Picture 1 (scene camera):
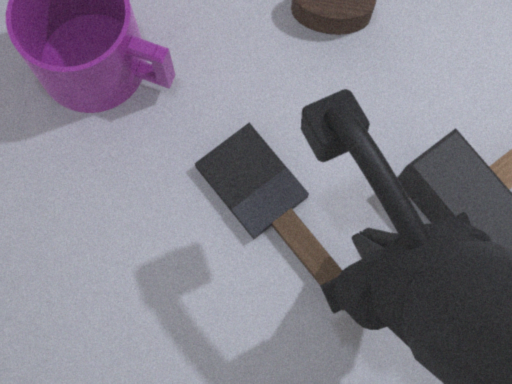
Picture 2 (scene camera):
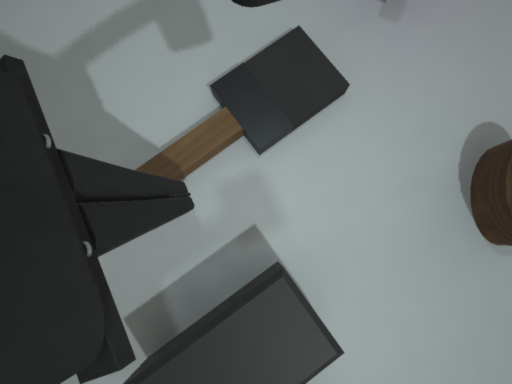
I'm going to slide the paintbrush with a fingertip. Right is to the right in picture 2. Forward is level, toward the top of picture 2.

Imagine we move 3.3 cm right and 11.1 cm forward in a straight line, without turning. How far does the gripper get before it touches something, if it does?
All the way
